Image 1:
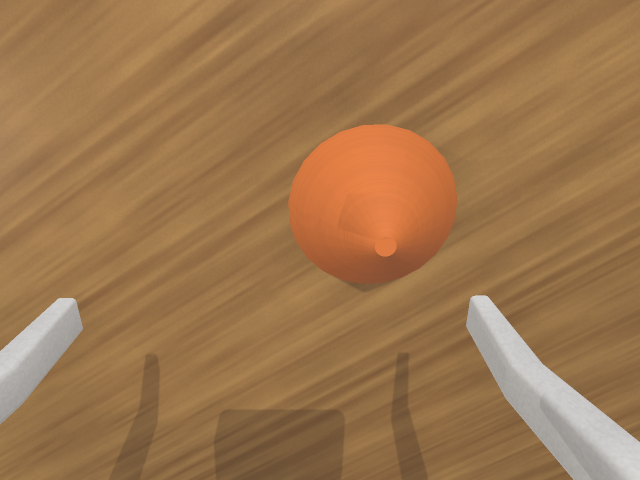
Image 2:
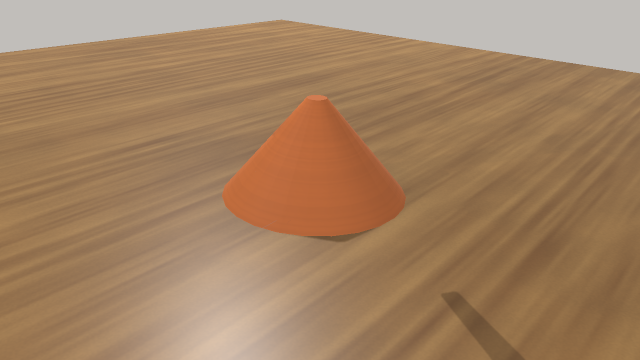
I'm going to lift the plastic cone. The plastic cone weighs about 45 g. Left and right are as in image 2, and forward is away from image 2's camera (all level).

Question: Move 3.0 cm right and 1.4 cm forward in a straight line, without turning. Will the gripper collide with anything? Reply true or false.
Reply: false
